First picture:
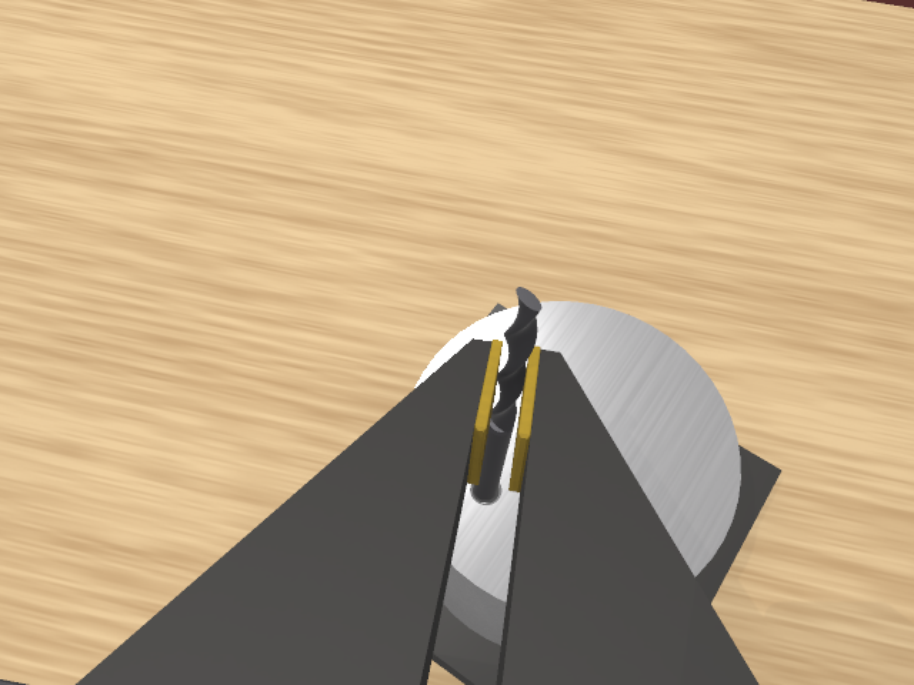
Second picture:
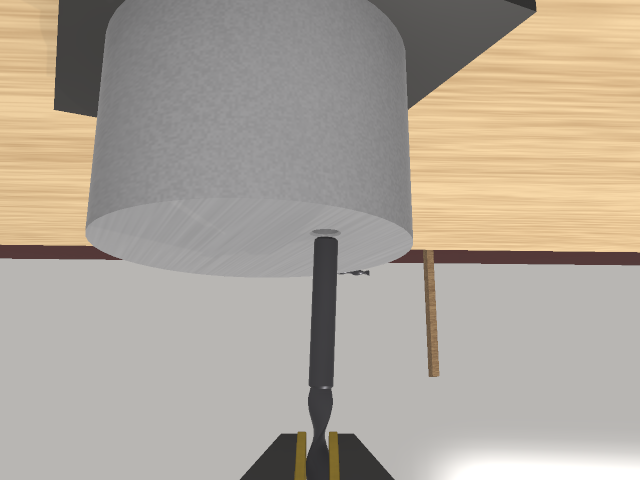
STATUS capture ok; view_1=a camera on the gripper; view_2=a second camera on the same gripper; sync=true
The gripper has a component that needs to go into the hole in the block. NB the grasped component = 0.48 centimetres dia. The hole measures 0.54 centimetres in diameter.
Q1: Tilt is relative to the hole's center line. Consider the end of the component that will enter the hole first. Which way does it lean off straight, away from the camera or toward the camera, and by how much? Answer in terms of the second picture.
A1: Toward the camera, 4.7°
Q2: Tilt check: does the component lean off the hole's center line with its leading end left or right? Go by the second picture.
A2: Right
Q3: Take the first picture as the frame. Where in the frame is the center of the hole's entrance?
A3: [485, 489]
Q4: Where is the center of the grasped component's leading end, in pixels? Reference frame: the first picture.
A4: [484, 490]
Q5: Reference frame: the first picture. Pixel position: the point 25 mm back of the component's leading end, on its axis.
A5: [498, 432]
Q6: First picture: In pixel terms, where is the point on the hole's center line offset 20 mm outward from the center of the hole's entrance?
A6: [490, 453]
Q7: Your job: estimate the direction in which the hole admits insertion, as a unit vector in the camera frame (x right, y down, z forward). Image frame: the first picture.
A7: [-0.01, 0.48, 0.87]
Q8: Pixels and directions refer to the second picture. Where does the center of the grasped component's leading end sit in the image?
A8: [326, 238]
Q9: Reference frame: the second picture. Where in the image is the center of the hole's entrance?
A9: [325, 233]
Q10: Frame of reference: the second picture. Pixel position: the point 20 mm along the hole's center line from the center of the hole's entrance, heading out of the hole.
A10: [325, 334]
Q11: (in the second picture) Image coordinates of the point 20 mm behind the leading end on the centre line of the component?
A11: [322, 340]
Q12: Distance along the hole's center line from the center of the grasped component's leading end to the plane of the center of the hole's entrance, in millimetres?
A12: 1 mm
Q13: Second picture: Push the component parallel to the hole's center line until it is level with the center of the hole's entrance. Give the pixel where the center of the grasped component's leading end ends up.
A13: [326, 232]
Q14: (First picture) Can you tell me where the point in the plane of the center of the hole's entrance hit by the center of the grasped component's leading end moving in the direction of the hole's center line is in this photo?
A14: [484, 492]
